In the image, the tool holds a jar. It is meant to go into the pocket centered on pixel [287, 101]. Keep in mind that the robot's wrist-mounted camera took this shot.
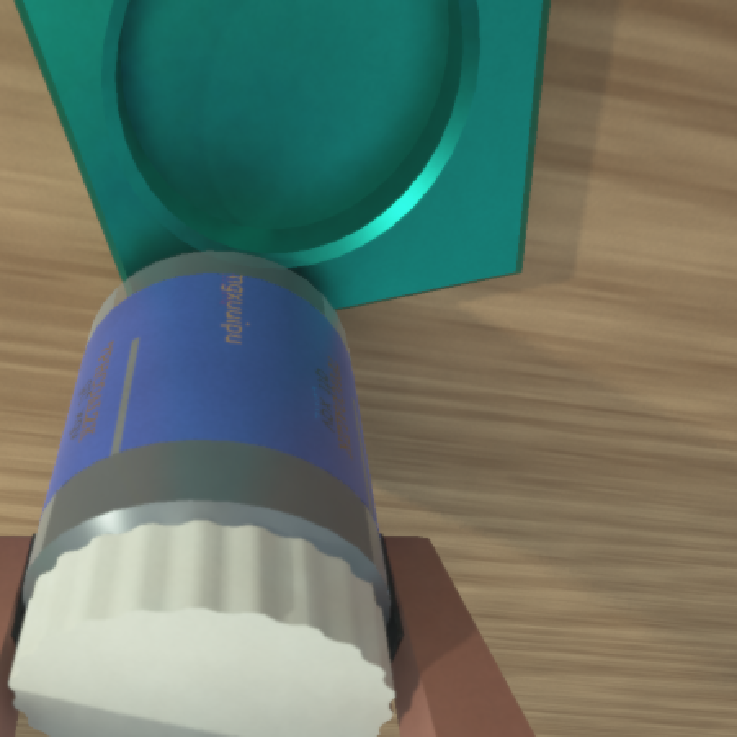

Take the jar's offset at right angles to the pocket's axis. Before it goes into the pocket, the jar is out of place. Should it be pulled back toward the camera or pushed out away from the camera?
Pulled back
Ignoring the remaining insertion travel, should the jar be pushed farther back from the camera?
No.
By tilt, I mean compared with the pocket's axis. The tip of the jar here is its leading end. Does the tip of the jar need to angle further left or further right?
Further left
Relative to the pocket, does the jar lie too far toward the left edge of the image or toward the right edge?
It lies too far toward the left edge.
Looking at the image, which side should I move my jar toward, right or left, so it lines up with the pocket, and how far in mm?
Right, 15.7 mm
